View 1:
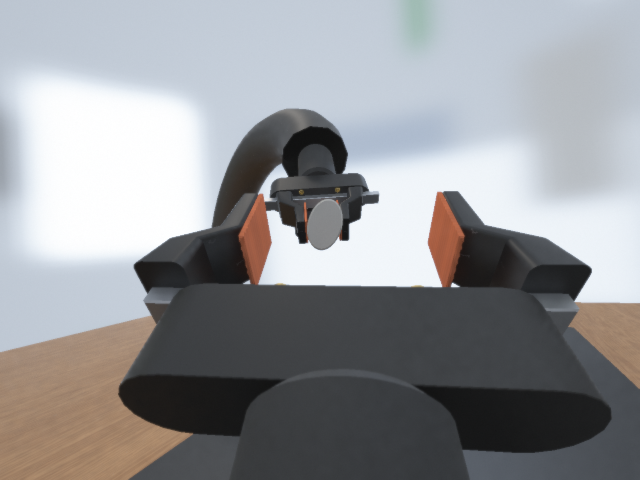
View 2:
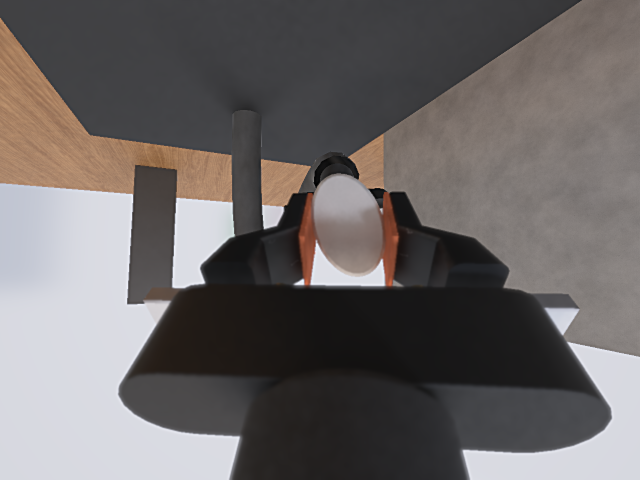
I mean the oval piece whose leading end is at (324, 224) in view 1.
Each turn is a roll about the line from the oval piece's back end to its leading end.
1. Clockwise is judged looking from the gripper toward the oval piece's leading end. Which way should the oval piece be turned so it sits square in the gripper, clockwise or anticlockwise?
Clockwise
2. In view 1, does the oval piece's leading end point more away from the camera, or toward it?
Toward
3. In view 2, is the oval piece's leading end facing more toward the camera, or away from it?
Away
